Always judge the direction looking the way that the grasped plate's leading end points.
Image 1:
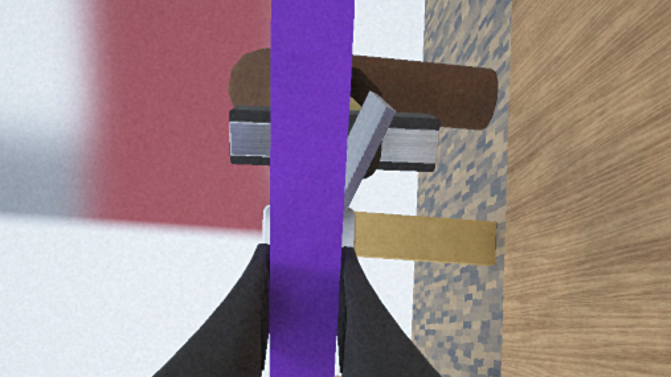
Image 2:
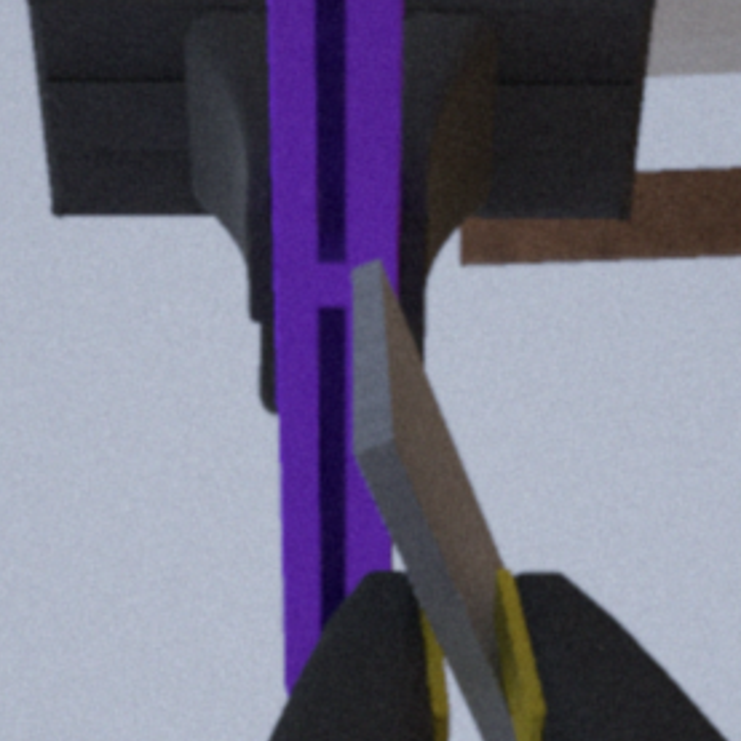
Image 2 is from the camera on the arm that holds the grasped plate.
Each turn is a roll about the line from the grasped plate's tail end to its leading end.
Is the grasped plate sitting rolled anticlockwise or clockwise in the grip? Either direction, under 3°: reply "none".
anticlockwise

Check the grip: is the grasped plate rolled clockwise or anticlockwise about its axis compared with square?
anticlockwise
